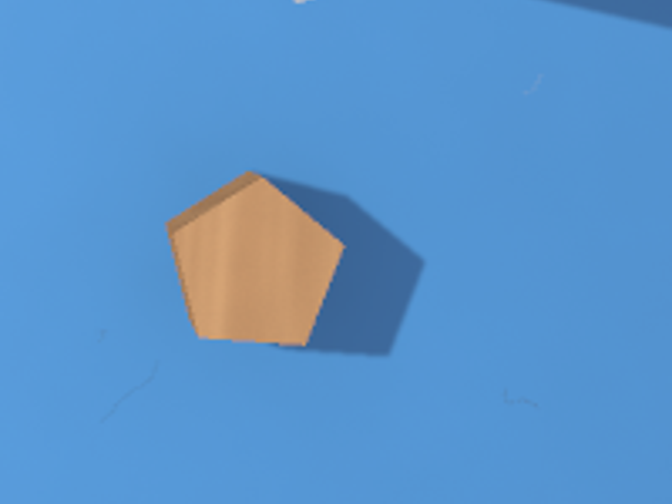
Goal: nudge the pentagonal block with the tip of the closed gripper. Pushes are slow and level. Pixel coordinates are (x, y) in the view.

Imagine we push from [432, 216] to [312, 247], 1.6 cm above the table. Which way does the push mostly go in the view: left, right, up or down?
left

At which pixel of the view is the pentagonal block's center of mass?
[249, 261]

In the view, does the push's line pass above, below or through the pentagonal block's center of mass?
Through it

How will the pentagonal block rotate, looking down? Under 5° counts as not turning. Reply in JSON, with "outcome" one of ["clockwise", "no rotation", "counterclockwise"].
{"outcome": "no rotation"}
